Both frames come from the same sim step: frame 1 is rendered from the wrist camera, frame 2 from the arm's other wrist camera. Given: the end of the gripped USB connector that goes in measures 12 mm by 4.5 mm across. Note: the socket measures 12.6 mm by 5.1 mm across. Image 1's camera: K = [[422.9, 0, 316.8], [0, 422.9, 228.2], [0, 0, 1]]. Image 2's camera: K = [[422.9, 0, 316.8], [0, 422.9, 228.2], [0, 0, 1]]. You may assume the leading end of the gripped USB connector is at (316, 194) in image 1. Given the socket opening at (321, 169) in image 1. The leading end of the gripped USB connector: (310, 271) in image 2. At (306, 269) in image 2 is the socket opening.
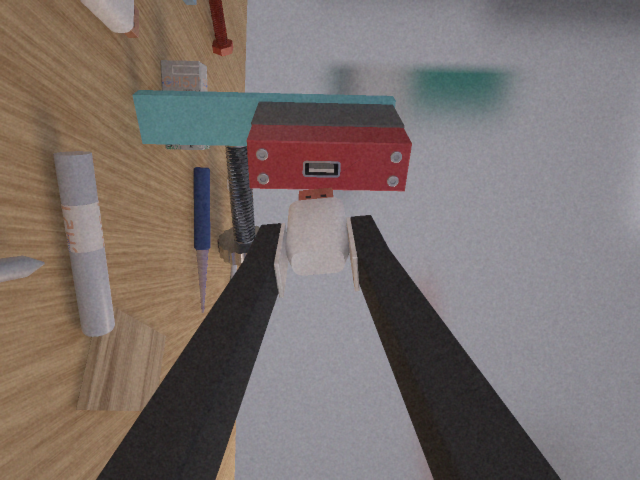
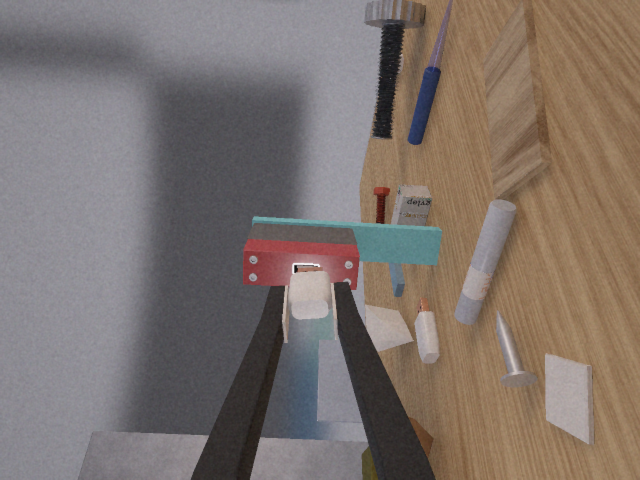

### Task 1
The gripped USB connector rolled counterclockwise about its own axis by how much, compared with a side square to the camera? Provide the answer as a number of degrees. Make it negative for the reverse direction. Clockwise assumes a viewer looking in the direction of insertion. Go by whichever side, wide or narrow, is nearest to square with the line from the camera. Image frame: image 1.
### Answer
4

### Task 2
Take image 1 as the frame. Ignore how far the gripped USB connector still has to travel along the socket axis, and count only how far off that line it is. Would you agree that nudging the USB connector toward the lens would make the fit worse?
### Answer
No

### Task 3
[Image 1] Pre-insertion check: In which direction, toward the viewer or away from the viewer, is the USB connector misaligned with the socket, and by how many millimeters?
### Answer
Away from the viewer, 4.0 mm

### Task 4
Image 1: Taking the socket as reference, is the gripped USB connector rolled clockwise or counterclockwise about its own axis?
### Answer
Counterclockwise

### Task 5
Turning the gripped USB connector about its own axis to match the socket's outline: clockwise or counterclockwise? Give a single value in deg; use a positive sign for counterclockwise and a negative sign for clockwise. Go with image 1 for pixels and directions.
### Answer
-7

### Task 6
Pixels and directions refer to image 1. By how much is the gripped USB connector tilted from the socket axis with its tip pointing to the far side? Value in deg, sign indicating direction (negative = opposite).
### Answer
0

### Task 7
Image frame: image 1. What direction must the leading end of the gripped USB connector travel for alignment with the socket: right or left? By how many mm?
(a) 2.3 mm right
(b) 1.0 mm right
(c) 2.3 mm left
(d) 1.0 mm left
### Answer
a
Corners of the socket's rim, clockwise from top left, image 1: (304, 162), (338, 163), (337, 175), (304, 175)
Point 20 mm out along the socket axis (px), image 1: (322, 194)
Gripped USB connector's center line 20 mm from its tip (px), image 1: (317, 224)
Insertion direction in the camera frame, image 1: [-0.01, -0.54, 0.84]
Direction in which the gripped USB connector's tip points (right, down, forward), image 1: [-0.01, -0.54, 0.84]
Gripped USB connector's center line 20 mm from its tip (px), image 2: (310, 288)
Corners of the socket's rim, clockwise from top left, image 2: (294, 264), (318, 265), (317, 274), (293, 273)
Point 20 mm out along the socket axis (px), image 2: (305, 285)
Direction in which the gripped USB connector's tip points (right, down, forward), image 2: [-0.01, -0.29, 0.96]
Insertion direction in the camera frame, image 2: [-0.02, -0.29, 0.96]
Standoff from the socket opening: 12.4 mm
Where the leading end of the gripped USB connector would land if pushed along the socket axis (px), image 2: (310, 262)
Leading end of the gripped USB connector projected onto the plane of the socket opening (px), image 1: (315, 178)
